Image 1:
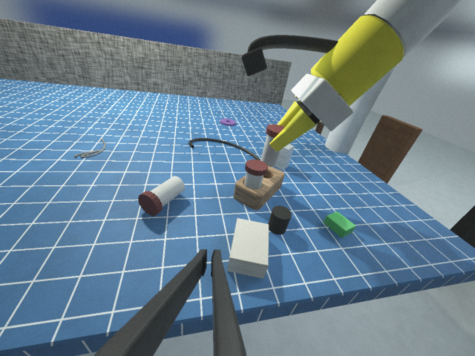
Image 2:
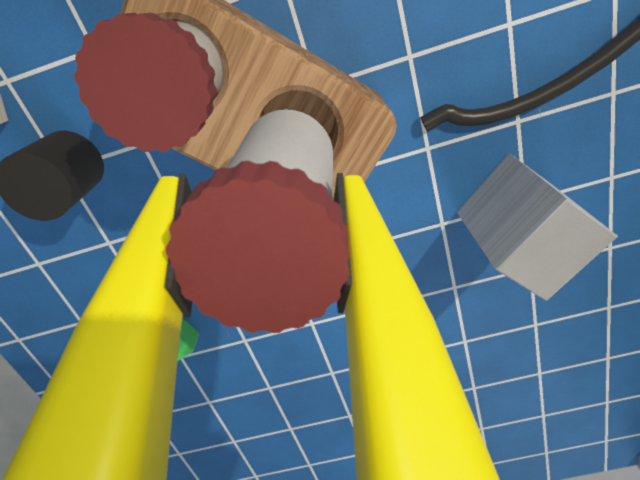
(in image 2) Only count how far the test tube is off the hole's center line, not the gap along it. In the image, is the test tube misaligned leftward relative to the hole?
Yes
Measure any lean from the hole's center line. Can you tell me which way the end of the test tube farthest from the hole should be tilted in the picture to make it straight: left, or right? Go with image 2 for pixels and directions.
Right
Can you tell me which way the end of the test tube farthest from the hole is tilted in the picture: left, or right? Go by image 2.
Left
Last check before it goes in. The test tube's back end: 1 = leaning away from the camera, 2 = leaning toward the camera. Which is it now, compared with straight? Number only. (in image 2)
1
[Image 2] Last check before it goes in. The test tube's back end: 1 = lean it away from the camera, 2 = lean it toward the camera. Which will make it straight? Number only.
2
